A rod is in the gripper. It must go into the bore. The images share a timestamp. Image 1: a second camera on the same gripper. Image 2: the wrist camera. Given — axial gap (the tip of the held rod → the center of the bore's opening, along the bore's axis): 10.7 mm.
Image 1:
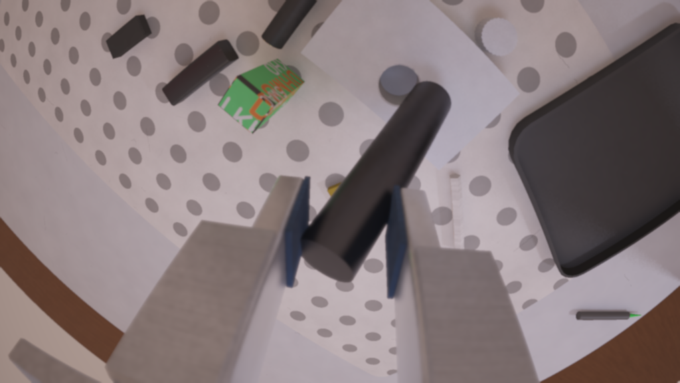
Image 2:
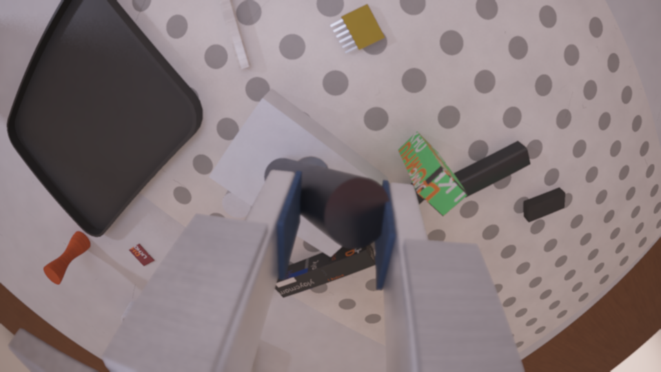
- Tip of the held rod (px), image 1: (430, 100)
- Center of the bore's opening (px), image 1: (399, 85)
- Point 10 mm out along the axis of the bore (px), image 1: (399, 89)
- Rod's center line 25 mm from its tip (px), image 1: (411, 130)
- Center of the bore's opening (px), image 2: (311, 173)
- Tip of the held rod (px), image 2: (282, 176)
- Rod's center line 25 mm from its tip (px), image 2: (294, 182)
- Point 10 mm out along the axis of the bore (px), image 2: (309, 181)
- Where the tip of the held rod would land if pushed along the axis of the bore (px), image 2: (285, 167)
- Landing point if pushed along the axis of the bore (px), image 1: (428, 94)
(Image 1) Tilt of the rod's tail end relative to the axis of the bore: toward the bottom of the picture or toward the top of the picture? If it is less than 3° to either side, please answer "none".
Down
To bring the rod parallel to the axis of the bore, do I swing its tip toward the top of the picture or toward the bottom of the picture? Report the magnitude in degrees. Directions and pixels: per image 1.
19° down
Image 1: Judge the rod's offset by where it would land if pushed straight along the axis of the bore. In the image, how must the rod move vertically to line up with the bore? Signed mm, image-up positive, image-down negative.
+4 mm
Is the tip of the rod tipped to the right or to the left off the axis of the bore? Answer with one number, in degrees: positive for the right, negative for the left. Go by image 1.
22
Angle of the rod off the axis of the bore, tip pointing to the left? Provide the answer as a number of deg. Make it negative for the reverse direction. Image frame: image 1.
-22
